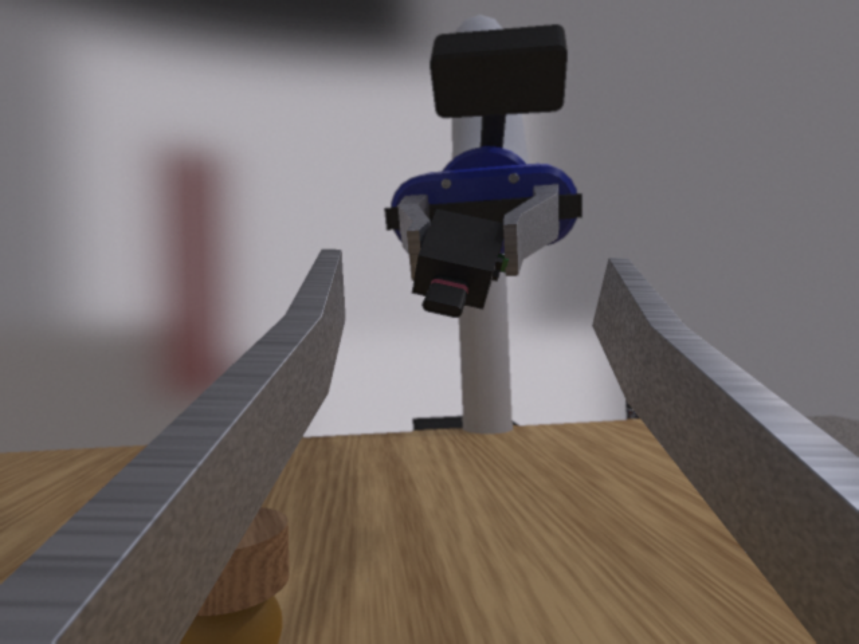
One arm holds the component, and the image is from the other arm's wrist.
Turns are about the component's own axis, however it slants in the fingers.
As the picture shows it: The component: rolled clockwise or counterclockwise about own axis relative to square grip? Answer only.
clockwise

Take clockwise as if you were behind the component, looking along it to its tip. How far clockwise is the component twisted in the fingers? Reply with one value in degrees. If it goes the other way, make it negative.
-16
